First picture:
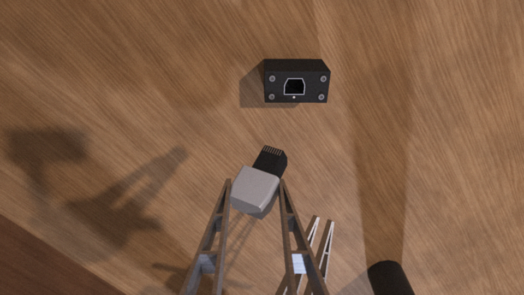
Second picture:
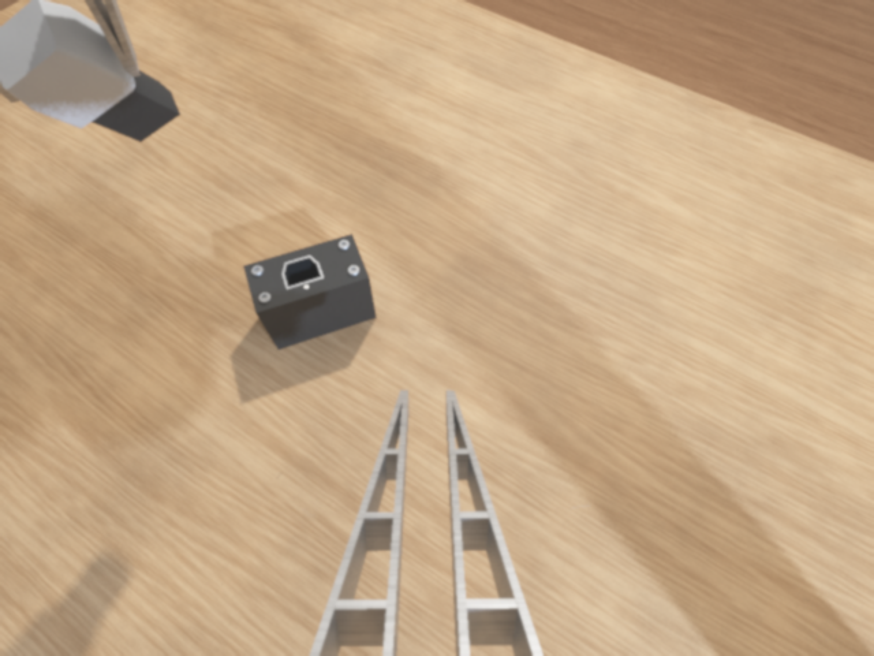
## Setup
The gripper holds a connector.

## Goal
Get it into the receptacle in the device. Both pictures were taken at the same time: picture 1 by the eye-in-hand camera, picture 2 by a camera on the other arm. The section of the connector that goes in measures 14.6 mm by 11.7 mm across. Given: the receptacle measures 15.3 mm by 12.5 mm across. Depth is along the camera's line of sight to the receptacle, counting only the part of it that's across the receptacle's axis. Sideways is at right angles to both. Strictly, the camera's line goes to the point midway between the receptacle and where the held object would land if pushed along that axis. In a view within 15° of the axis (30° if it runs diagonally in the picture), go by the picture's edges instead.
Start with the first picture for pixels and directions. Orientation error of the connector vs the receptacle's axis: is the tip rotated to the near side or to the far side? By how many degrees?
14 deg to the near side
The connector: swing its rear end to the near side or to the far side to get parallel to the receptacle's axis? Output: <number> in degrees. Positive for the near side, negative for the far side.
14
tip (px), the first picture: (274, 154)
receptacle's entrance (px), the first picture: (294, 86)
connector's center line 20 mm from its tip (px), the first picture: (258, 184)
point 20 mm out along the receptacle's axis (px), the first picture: (297, 95)
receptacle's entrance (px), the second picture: (301, 271)
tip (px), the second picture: (153, 110)
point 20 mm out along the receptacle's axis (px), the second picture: (290, 244)
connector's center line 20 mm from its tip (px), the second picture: (84, 76)
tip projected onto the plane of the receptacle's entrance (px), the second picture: (256, 292)
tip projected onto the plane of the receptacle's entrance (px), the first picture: (268, 91)
